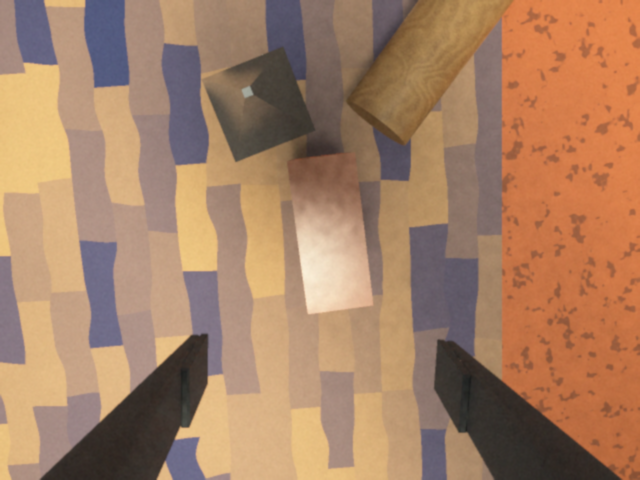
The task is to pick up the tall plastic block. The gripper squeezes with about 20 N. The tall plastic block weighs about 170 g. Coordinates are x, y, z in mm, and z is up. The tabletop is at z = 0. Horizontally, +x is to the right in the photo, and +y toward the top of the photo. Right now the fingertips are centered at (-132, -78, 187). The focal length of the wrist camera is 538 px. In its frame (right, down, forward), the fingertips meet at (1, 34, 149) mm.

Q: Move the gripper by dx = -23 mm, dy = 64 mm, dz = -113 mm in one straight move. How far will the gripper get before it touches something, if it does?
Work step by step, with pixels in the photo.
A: Path of the gripper's tip: (322, 361) to (265, 138)
Height above the table: 187 mm to 74 mm
After 112 mm, a finger hits the tall plastic block at (342, 177).
Answer: About 112 mm

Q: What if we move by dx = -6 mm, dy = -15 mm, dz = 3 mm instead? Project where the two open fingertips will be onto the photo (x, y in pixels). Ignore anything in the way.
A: (186, 414) and (414, 419)

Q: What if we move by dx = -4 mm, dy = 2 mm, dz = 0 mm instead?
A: (195, 351) and (422, 356)

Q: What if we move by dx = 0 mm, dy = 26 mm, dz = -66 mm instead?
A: (235, 230) and (396, 235)

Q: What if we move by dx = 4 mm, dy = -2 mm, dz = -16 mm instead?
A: (231, 344) and (436, 349)
